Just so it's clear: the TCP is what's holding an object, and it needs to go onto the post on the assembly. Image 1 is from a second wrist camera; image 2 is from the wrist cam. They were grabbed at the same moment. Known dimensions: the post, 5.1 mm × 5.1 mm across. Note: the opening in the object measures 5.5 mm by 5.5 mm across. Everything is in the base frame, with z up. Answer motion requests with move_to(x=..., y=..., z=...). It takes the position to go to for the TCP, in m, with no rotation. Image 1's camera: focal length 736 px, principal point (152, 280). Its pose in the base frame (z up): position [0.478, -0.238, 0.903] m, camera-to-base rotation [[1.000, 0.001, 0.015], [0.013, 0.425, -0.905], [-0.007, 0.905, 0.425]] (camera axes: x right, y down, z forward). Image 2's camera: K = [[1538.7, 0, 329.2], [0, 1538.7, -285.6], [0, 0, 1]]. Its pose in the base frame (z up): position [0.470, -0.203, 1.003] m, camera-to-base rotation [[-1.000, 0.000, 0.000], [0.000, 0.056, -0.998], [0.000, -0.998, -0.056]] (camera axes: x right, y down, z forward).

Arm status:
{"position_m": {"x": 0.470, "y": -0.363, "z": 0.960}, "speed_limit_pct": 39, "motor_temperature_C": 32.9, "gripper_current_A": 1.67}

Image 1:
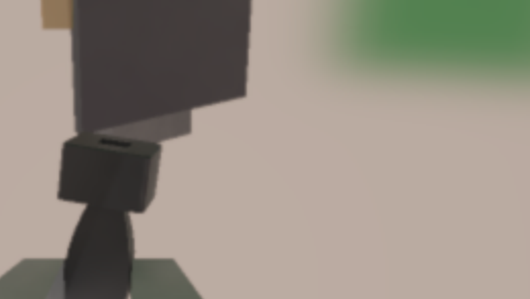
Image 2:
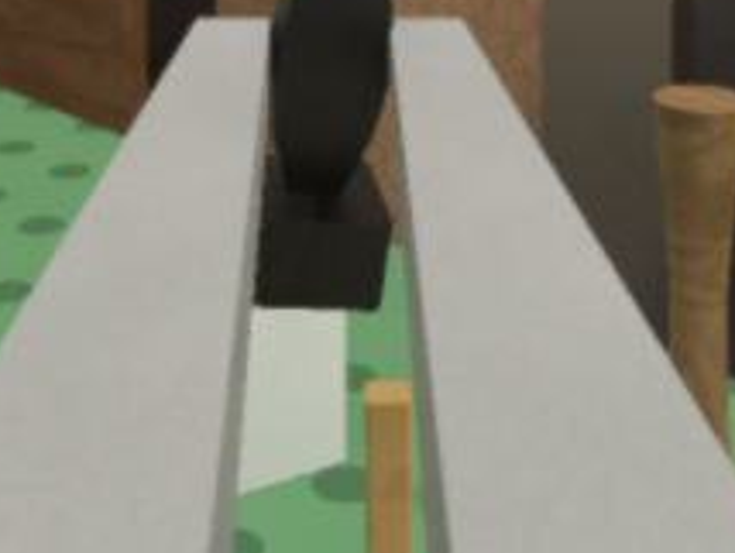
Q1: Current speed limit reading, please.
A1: 39%
